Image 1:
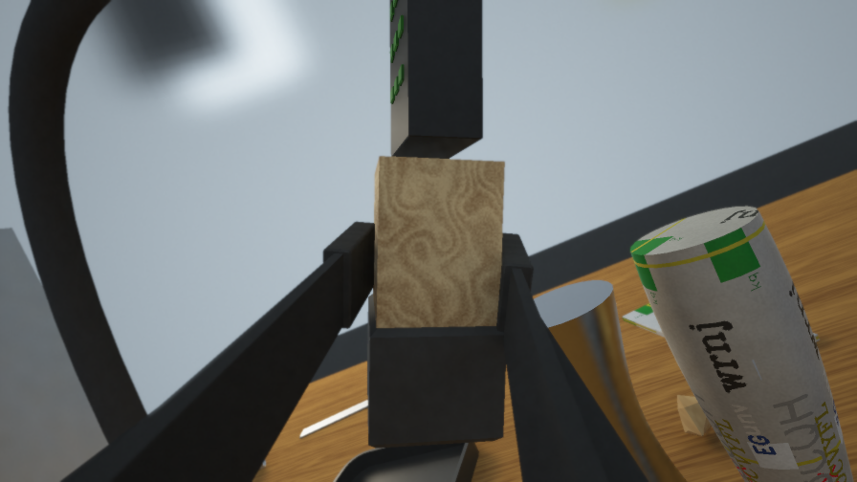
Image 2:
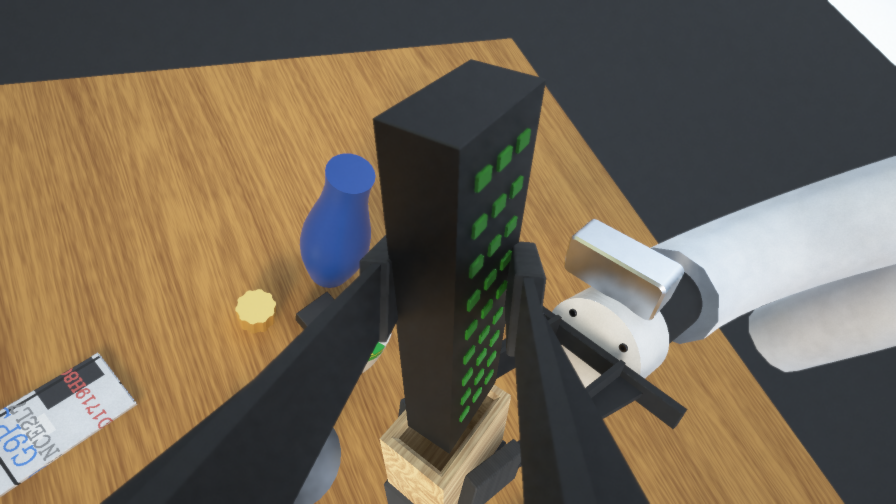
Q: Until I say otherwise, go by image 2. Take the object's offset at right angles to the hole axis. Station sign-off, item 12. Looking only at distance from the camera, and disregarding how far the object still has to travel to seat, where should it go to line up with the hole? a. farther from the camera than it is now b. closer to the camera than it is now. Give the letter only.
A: b
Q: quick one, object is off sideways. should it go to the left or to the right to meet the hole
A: to the left
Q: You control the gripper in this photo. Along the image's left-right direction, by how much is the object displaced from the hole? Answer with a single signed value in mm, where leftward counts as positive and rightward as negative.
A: -1.9 mm
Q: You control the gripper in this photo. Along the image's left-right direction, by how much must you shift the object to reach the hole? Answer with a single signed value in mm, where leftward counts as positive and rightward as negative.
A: +1.9 mm
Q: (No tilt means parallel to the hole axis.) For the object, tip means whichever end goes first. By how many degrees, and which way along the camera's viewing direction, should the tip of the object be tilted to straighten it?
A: 2° toward the camera
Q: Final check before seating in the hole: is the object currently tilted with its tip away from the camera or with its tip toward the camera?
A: It is tilted with its tip 2° away from the camera.
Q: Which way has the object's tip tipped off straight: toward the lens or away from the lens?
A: Away from the lens, by 2°.
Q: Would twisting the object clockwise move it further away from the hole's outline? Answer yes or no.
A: No
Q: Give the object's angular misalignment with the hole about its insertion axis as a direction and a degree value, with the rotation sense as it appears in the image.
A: anticlockwise 4 deg
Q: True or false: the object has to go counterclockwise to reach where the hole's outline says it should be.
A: False.
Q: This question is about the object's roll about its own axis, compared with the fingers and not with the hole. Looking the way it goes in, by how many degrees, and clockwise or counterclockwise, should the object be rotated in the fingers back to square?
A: It should be rotated 26° counterclockwise back to square.
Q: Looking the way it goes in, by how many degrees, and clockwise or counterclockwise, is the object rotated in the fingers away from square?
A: It's rotated 26° clockwise away from square.
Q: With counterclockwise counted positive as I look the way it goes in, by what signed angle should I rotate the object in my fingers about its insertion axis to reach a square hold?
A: 26°
